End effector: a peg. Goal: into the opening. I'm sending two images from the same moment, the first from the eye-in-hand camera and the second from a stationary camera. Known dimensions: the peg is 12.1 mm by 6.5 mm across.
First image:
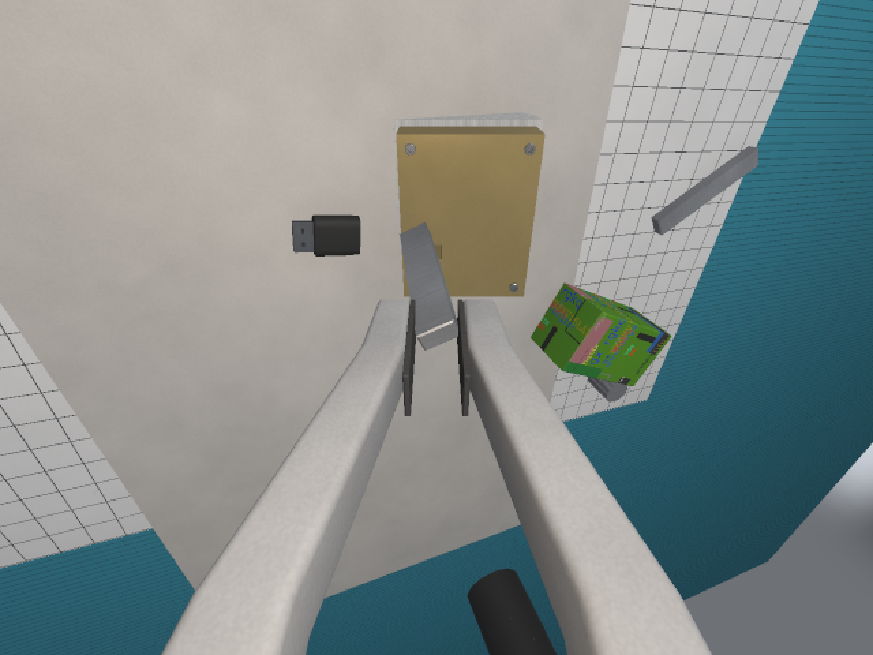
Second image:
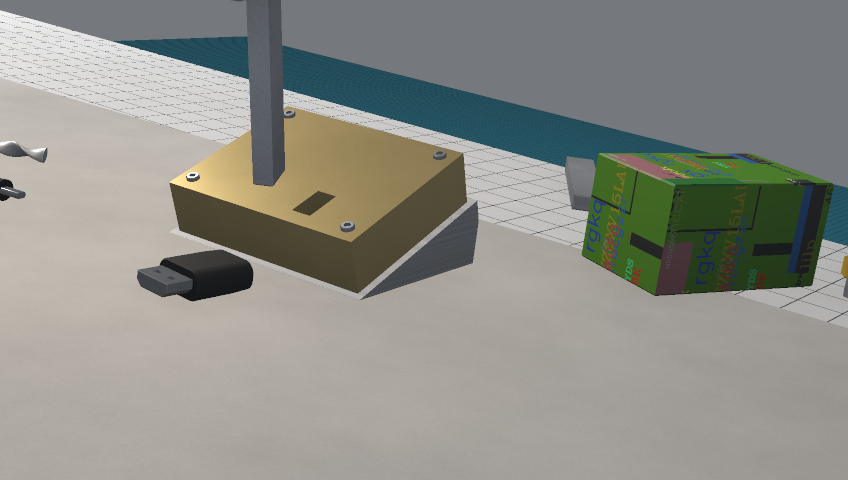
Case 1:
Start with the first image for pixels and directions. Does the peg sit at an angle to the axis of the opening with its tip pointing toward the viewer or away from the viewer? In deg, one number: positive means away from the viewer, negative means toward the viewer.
-1
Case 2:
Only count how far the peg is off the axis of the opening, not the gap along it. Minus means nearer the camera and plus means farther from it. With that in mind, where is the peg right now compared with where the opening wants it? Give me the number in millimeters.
-12 mm
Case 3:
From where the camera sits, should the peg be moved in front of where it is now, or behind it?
behind
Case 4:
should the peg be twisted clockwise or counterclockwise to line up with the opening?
clockwise
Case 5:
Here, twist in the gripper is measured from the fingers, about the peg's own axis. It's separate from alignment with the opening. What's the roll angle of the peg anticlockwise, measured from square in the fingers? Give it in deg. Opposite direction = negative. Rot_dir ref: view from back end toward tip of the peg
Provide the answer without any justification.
24
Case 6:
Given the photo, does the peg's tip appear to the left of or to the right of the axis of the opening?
left
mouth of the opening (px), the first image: (427, 252)
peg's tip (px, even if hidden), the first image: (415, 233)
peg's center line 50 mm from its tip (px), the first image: (429, 295)
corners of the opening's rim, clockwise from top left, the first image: (413, 244), (441, 244), (441, 259), (414, 259)
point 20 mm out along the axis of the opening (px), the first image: (427, 271)
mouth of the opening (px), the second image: (314, 203)
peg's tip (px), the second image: (269, 178)
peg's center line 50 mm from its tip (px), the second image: (264, 21)
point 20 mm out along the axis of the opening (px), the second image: (305, 146)
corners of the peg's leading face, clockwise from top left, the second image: (266, 170), (283, 171), (272, 186), (255, 184)
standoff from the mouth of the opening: 8 mm
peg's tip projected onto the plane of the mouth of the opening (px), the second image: (273, 201)
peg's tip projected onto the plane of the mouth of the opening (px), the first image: (416, 226)
